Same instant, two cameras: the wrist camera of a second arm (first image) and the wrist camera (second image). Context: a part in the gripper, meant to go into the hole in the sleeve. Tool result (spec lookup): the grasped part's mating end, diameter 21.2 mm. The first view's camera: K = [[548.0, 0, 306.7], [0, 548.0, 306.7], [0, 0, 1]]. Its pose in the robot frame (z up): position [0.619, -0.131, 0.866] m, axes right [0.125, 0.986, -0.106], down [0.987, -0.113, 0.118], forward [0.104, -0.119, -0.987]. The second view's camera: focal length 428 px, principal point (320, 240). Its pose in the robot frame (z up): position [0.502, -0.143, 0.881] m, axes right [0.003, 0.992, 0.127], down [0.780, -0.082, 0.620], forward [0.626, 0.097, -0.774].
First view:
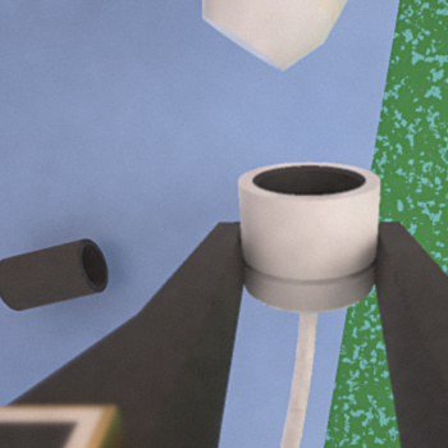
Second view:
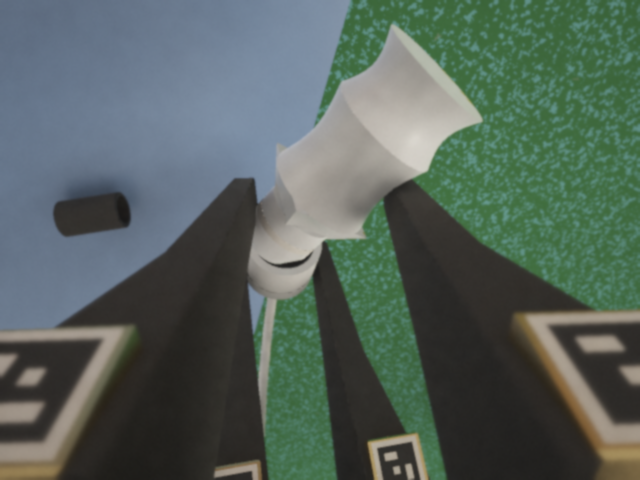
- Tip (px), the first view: (243, 44)
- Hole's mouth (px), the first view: (309, 179)
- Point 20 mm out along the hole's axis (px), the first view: (309, 72)
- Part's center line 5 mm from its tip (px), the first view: (259, 14)
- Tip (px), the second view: (268, 244)
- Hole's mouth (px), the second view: (284, 241)
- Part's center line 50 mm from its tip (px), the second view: (383, 127)
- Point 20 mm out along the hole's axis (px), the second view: (292, 212)
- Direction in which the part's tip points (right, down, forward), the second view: [-0.64, 0.59, 0.50]
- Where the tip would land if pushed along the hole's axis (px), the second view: (261, 279)
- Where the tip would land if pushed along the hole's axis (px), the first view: (251, 201)

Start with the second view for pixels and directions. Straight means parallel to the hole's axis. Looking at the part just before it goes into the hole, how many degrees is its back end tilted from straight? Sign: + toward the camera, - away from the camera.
-20°

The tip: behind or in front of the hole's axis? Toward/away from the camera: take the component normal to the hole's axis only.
In front

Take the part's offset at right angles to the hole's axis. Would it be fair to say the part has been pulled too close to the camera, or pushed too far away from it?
pulled

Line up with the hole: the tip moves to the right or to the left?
Right

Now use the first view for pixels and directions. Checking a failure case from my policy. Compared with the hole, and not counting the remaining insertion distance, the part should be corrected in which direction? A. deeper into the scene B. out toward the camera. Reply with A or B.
A

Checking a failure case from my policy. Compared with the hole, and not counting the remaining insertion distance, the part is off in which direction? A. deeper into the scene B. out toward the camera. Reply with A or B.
B
